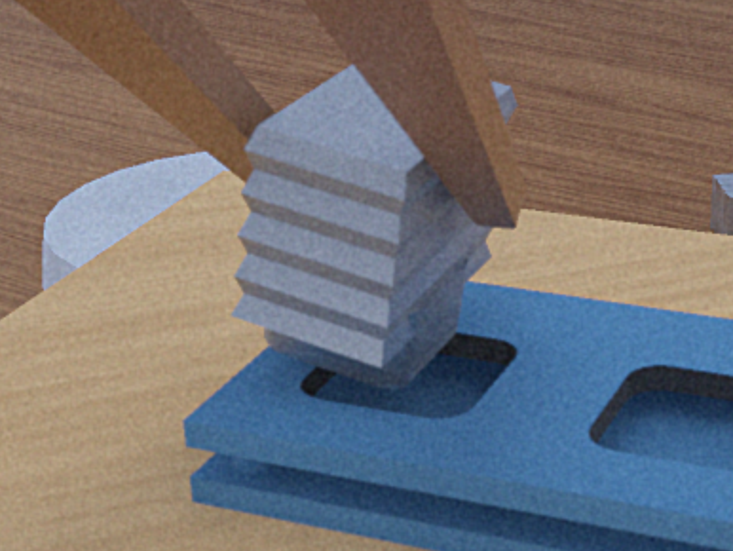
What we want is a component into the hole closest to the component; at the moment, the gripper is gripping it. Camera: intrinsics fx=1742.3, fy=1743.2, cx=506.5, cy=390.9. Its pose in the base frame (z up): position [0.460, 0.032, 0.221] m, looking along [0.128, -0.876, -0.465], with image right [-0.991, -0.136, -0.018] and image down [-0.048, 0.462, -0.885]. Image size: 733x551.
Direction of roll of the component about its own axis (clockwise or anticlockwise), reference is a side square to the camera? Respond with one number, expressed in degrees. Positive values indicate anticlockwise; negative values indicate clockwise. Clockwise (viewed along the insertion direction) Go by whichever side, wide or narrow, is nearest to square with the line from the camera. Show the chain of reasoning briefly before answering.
Across its bottom, its midline runs from (295, 315) to (429, 361)
Square to the camera, that would run from (286, 328) to (435, 347)
So it's rolled about 22° clockwise
Answer: -22

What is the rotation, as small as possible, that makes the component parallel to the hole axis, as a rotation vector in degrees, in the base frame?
[2, 10, 0]

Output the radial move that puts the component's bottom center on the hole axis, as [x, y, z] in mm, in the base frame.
[-6.6, 3.7, 0.0]

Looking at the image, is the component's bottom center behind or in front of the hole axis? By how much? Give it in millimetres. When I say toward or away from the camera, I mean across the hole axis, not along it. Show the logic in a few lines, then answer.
Bottom at (361, 338), hole at (410, 367)
Gap along the axis ≈ 1.8 mm
Pushed straight in, it lands at (362, 351)
Its miss has a component of 19.2 px away from the viewer
Scale that way ≈ 3.76 px/mm
Offset = 19.2 / 3.76 = 5.1 mm
Answer: 5.1 mm behind

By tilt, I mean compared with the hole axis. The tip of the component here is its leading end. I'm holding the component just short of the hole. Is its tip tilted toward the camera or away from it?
Away from the camera.

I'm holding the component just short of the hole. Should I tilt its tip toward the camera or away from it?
Toward the camera.

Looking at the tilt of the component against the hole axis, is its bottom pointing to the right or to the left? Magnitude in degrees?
9° left

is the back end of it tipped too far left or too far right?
right

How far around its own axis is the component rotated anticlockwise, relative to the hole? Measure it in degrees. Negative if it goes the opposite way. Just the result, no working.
0

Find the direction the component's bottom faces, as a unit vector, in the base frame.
[0.18, -0.04, -0.98]
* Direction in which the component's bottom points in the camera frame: [-0.15, 0.84, 0.52]
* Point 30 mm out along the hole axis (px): (398, 123)
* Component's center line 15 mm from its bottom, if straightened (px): (354, 220)
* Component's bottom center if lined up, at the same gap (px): (410, 354)
